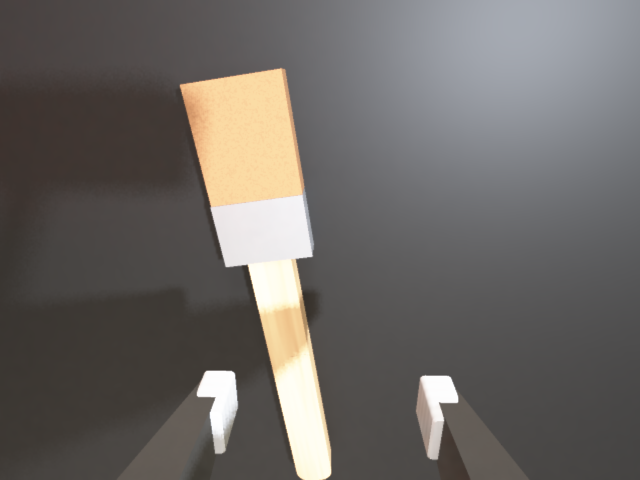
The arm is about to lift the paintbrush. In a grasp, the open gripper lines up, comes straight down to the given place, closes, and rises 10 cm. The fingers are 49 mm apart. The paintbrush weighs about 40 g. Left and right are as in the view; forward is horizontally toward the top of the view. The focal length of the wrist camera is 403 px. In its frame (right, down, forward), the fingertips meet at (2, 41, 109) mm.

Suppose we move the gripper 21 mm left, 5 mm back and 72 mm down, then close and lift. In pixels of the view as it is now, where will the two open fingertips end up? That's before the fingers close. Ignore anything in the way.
(225, 280) and (335, 282)

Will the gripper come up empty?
No
